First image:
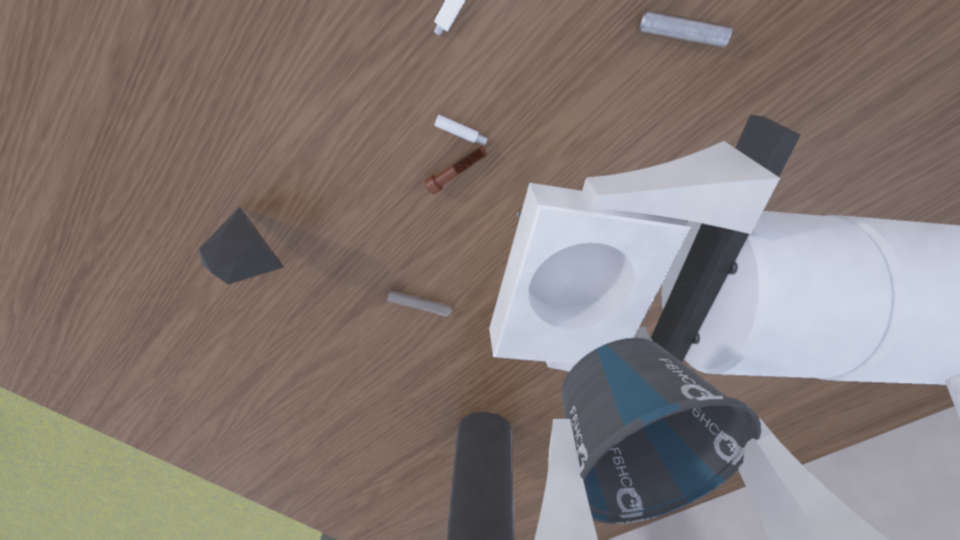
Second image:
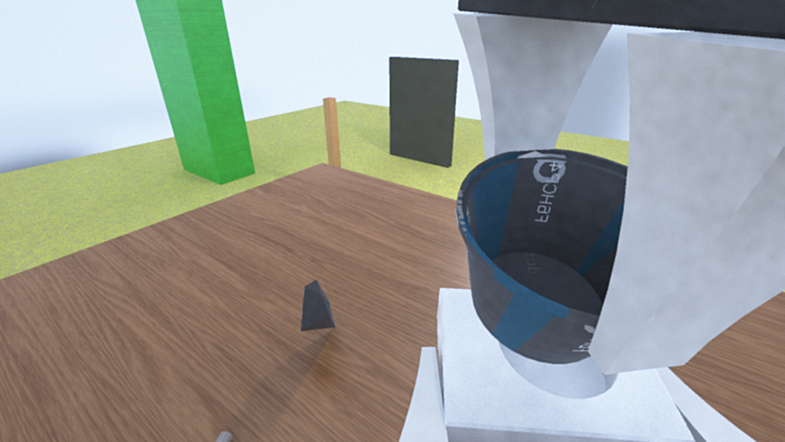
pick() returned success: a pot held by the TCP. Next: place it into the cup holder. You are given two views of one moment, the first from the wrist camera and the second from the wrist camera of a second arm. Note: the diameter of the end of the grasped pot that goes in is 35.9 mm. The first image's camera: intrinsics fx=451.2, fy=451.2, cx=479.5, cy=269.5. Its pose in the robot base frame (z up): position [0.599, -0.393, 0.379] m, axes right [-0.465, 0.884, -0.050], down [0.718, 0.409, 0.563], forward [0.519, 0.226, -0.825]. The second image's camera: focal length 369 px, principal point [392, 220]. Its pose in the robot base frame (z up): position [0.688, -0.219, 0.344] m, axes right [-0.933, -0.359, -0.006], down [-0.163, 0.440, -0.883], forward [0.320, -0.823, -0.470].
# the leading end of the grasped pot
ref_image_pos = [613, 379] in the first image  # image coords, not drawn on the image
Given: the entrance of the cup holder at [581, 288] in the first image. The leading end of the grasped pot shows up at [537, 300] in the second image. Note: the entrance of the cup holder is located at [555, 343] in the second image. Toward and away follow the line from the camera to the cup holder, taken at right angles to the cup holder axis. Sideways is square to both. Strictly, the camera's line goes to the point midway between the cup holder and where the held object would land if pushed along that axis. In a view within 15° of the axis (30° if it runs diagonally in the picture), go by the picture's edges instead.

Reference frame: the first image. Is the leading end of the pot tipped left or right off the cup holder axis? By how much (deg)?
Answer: left, 8°

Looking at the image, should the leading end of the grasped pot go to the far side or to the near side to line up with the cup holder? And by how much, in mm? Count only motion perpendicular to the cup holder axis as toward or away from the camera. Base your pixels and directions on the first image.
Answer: near side, 16 mm
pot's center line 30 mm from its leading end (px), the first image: [664, 462]
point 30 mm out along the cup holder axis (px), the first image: [607, 349]
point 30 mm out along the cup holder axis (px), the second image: [582, 278]
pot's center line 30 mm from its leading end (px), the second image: [576, 222]
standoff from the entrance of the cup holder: 28 mm
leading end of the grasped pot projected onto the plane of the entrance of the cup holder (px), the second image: [517, 362]
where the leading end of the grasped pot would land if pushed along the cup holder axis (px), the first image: [589, 320]
